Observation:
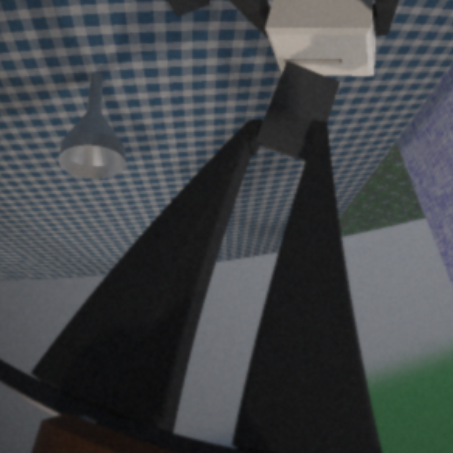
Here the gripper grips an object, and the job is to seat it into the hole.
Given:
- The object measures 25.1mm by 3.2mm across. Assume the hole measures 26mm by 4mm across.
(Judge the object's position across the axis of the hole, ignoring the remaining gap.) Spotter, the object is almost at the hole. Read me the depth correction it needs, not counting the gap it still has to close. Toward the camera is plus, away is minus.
+3 mm
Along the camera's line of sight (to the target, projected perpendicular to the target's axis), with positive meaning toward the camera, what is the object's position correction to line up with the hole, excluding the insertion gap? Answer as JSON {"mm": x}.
{"mm": 3}
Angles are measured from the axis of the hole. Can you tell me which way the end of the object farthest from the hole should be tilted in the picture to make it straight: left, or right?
Right
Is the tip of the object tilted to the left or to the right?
The tip is tilted to the right.
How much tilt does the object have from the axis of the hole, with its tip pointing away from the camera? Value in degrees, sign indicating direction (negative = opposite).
-4
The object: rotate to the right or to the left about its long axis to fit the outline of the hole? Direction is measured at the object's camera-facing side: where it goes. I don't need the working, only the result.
left
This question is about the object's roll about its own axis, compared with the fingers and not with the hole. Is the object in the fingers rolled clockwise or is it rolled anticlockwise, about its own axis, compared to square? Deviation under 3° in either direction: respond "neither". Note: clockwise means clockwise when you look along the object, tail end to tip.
clockwise
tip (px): (313, 72)
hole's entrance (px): (312, 61)
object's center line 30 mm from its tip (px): (291, 133)
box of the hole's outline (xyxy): [283, 58, 342, 64]
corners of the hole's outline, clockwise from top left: (283, 58), (341, 59), (342, 64), (285, 64)
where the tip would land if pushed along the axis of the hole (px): (314, 65)
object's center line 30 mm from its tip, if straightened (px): (304, 134)
